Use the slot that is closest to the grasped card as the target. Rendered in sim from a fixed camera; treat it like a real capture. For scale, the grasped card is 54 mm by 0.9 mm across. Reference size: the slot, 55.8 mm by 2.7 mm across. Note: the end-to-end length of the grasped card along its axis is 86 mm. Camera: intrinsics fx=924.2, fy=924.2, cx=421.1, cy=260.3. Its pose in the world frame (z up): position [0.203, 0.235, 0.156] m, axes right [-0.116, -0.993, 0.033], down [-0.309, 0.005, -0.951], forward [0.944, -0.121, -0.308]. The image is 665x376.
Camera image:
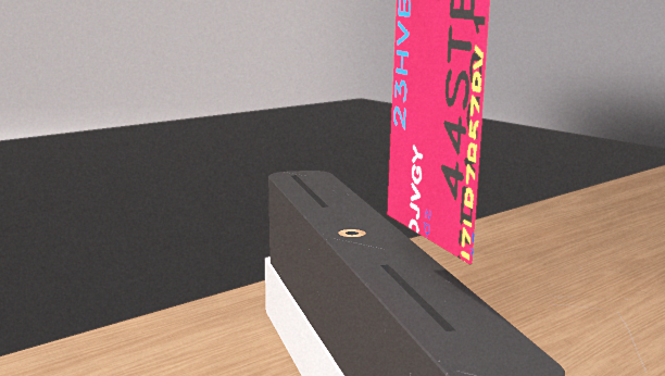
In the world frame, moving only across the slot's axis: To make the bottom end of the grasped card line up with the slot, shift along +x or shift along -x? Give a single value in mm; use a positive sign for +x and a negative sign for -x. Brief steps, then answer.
Move right ≈ -2.5 mm, along [-0.13, -0.99, 0.00]
Move farther from the camera ≈ 6.7 mm, along [0.99, -0.13, 0.00]
x: -2.5 × -0.13 + 6.7 × 0.99 = 7.0 mm
Answer: 7.0
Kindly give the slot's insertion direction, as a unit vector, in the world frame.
[0.00, 0.00, -1.00]
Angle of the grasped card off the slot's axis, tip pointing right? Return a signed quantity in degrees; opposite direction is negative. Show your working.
Tip at [425, 237]
50 mm back along its center line: [436, 47]
If it were straight, that would be at [432, 47]
The difference has a component of 3.4 px right
At about 3.94 px/mm, that's 3.4 / 3.94 = 0.9 mm
Its back end leans asin(0.9 / 50) = 1° that way, so its tip points left
Answer: -1
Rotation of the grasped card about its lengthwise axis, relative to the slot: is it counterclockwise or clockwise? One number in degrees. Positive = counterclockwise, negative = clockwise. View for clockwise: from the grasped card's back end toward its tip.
3
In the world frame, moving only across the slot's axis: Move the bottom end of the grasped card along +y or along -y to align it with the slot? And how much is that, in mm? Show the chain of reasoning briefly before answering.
Move right ≈ -2.5 mm, along [-0.13, -0.99, 0.00]
Move farther from the camera ≈ 6.7 mm, along [0.99, -0.13, 0.00]
y: -2.5 × -0.99 + 6.7 × -0.13 = 1.6 mm
Answer: +y, 1.6 mm
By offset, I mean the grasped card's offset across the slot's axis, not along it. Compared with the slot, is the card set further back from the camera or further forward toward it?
Further forward
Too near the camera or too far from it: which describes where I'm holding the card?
Too near the camera.
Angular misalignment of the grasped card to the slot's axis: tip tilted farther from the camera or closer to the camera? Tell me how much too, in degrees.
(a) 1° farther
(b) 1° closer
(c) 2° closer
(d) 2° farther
c
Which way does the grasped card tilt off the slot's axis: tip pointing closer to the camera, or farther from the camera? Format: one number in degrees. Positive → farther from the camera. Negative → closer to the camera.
-2
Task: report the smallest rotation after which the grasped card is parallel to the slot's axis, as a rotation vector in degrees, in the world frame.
[-1, -2, 0]
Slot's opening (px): [414, 294]
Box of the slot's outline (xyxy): [380, 264, 456, 331]
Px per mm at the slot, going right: 3.5
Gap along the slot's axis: 19.0 mm
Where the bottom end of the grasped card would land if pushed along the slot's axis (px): [423, 303]
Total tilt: 2°
